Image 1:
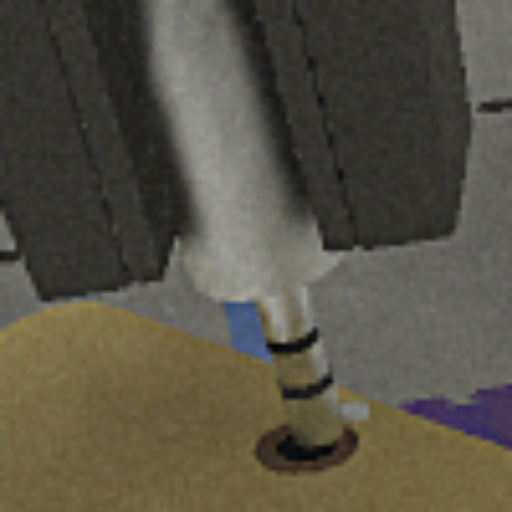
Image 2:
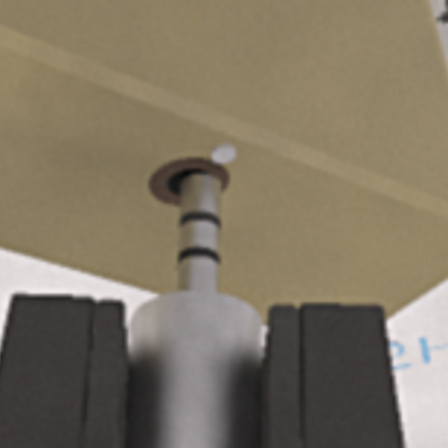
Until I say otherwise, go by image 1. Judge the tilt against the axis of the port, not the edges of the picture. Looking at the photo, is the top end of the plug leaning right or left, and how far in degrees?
Left, 8°
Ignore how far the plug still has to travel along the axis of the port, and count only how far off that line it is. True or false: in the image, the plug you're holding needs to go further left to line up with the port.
True
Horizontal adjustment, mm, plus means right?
-1 mm
